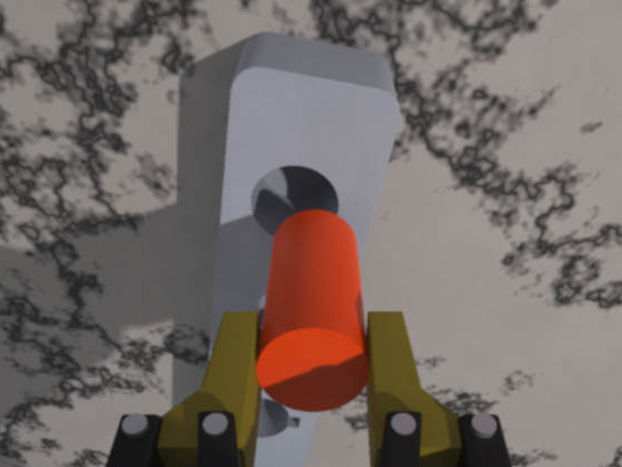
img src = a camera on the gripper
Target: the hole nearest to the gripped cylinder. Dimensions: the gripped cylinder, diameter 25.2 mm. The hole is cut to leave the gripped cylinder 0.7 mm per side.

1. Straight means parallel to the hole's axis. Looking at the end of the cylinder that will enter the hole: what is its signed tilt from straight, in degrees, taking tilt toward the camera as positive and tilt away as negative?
-5°
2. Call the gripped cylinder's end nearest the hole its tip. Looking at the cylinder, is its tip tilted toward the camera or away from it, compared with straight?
away
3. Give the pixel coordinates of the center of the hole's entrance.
(294, 205)
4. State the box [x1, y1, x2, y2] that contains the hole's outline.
[250, 165, 338, 241]
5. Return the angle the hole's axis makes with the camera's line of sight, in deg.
31°
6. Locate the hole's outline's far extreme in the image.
(293, 241)
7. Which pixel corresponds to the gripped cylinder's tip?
(315, 247)
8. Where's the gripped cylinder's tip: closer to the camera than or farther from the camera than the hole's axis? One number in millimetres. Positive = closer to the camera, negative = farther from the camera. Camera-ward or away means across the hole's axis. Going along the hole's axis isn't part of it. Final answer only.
-8.2
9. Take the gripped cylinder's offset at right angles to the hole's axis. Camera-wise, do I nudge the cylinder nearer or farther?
nearer
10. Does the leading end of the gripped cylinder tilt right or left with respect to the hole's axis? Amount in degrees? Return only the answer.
0°
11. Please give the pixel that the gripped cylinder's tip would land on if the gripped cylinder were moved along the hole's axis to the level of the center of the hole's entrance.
(315, 229)
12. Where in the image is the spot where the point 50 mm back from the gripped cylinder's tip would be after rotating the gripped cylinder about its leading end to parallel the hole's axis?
(312, 371)
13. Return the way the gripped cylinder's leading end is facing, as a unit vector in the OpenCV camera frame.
[-0.01, -0.58, 0.81]
